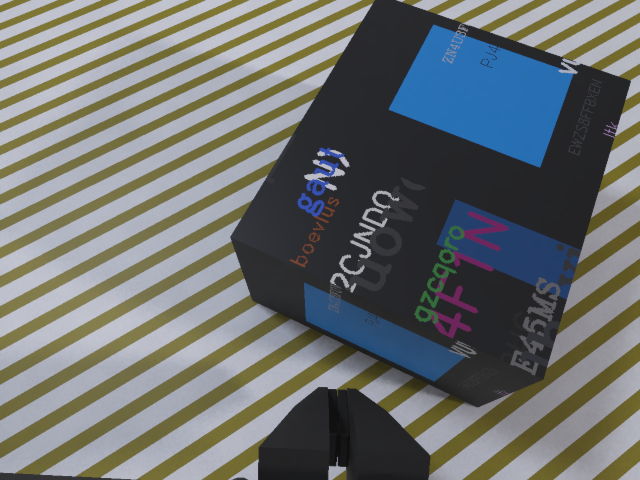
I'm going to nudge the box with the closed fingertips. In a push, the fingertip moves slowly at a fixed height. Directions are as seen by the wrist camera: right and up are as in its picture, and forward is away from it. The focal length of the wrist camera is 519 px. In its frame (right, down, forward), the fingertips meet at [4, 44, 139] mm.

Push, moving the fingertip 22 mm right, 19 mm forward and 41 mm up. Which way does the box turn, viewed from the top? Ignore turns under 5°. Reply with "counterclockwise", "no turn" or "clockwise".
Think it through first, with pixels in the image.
The push goes from [336, 402] to [406, 248].
In the image, it goes mostly up.
The center of mass is at [427, 198]. Projected to the push's height, it's at [423, 209].
The push's line passes through the center of mass.
Pushing up, through the center of mass, slides it with almost no turn.
Answer: no turn
